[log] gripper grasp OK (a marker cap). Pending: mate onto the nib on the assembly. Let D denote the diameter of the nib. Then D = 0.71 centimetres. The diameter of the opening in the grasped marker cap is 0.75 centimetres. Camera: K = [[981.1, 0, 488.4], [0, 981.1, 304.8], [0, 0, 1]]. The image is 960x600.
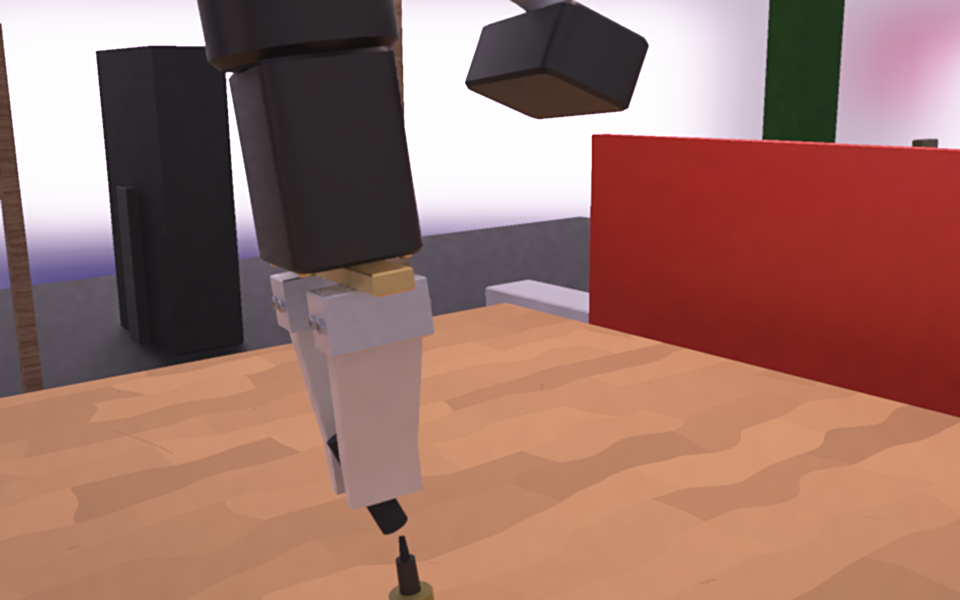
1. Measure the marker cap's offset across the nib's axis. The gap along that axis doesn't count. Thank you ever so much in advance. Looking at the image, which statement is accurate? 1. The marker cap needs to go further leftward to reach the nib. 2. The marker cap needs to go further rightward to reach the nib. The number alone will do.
2

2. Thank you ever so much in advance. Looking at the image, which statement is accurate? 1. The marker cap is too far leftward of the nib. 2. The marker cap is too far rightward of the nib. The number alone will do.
1

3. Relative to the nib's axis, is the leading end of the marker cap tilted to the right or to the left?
Right

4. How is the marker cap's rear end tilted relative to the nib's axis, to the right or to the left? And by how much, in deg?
21.0° left

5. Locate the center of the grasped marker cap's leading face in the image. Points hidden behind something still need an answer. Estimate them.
(395, 526)

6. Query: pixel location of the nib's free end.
(401, 536)

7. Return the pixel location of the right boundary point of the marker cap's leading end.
(408, 518)

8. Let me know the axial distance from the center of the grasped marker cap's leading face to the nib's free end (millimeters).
4.1

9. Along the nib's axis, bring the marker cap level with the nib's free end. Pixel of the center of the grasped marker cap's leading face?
(397, 538)
